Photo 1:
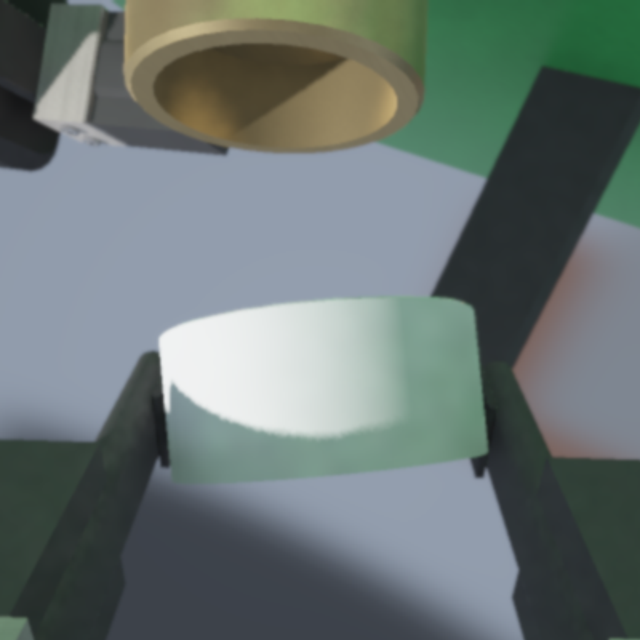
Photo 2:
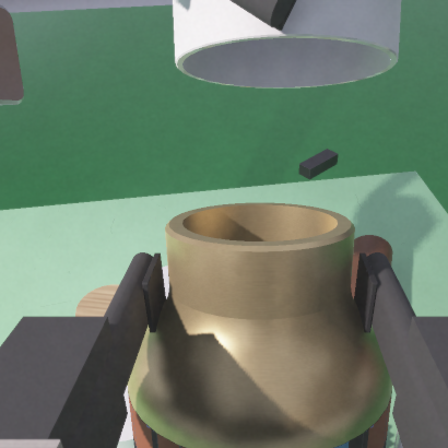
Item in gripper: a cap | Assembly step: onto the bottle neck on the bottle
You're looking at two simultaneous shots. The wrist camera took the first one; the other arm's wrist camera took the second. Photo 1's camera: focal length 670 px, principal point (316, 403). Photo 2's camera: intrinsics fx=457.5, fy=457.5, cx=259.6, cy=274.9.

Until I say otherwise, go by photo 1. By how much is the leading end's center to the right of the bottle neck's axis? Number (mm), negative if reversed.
8
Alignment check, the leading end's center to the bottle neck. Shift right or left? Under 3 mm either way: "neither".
left
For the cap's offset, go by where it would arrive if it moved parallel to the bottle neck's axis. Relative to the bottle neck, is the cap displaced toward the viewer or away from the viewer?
Away from the viewer
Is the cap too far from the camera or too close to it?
Too far from the camera, by 3 mm.
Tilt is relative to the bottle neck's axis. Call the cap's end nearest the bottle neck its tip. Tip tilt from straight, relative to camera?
4° away from the camera.
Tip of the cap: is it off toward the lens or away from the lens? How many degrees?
Away from the lens, 4°
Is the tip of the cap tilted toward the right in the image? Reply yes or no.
no
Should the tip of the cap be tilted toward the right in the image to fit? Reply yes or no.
yes
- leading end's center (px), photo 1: (316, 328)
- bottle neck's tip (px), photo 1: (276, 104)
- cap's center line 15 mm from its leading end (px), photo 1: (324, 414)
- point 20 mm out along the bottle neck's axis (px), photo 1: (272, 223)
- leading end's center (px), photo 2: (285, 68)
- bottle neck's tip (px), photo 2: (260, 220)
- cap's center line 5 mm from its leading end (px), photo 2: (285, 46)
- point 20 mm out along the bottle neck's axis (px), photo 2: (260, 141)
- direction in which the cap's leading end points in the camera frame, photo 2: [0.01, 0.98, 0.21]
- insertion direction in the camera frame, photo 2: [0.00, 0.94, 0.35]
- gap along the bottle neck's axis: 37 mm
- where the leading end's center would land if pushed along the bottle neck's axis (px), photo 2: (282, 215)
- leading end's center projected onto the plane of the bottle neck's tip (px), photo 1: (323, 114)
